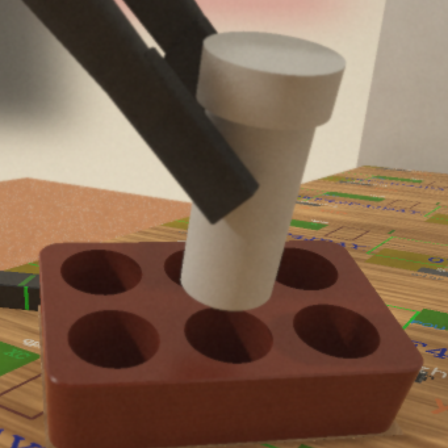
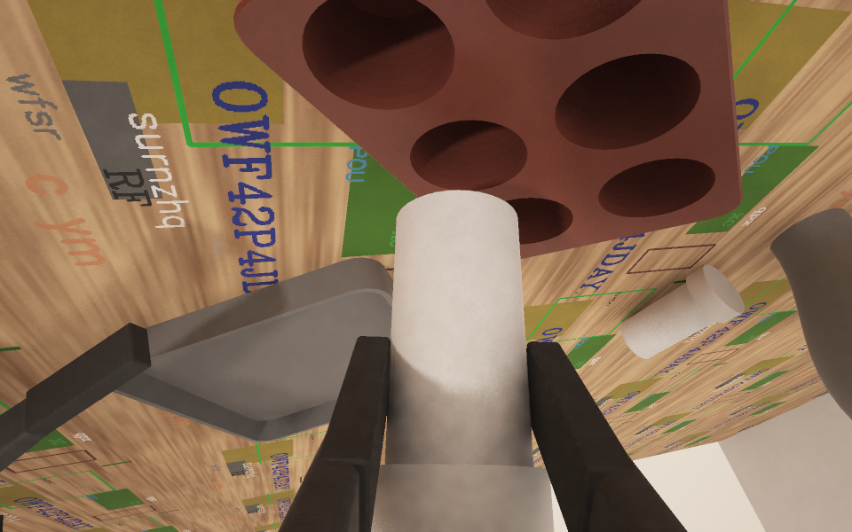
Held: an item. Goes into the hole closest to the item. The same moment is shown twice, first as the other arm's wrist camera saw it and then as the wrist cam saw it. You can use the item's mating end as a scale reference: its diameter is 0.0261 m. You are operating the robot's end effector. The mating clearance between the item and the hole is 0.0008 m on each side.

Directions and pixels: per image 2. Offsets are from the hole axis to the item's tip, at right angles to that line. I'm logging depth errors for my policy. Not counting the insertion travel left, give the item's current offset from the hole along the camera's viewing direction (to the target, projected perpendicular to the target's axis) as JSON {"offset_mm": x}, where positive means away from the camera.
{"offset_mm": -3.5}
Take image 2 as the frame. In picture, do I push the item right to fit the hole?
Yes
